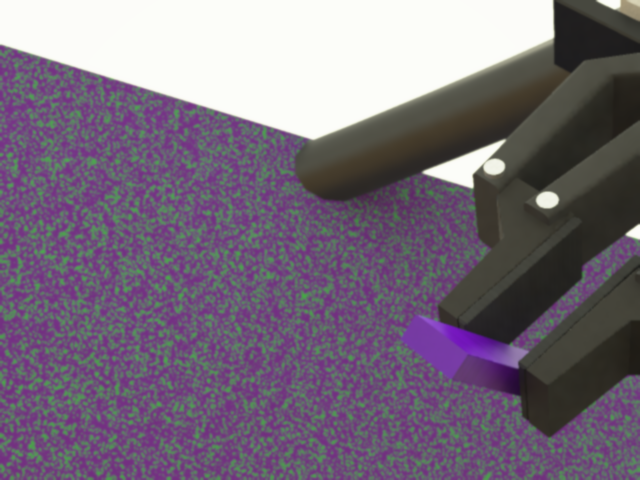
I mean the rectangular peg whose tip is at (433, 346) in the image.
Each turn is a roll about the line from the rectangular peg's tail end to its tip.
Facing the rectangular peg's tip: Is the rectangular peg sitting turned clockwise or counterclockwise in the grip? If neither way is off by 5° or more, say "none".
none
